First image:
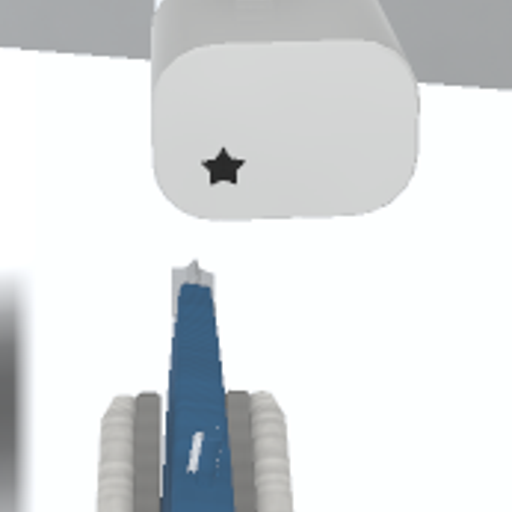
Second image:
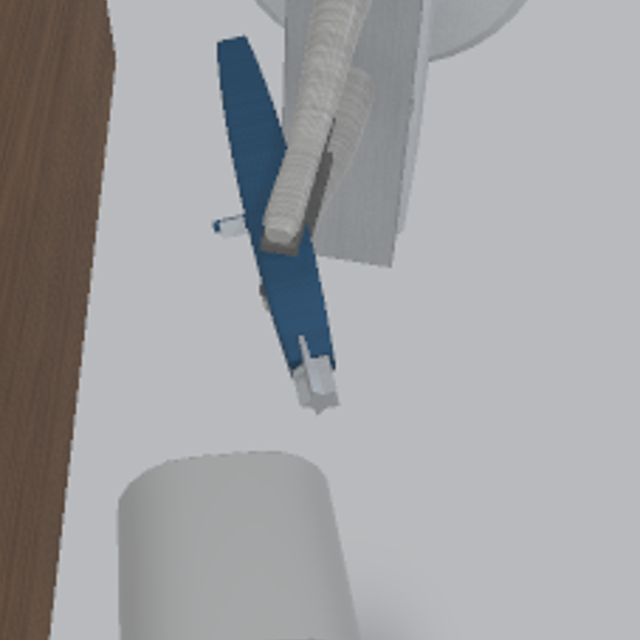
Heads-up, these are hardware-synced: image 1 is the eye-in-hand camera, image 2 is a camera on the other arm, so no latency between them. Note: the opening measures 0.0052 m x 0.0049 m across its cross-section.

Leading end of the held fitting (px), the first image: [191, 276]
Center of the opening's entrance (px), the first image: [223, 168]
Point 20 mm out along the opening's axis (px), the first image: [236, 283]
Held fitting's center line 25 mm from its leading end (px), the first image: [195, 460]
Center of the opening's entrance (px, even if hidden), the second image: [262, 498]
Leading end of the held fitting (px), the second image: [321, 402]
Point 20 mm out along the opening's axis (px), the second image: [240, 354]
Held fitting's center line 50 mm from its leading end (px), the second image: [253, 130]
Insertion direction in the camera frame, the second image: [0.11, 0.56, -0.82]
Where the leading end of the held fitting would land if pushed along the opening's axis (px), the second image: [335, 466]
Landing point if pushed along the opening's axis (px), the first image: [189, 228]
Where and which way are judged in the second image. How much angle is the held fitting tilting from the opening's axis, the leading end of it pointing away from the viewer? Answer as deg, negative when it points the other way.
2
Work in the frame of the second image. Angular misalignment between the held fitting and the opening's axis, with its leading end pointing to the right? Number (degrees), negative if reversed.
1
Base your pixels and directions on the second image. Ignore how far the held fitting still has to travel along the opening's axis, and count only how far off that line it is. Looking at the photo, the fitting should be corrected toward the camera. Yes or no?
No
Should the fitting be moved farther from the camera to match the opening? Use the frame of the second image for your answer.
Yes
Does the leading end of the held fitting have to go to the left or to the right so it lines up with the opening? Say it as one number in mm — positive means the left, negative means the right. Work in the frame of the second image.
7.9
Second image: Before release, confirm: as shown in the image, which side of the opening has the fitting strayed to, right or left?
Right
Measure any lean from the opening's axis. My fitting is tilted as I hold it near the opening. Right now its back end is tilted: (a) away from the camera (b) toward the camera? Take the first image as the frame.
b
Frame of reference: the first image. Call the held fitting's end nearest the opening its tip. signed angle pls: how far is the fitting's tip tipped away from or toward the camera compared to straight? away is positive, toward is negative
+2°
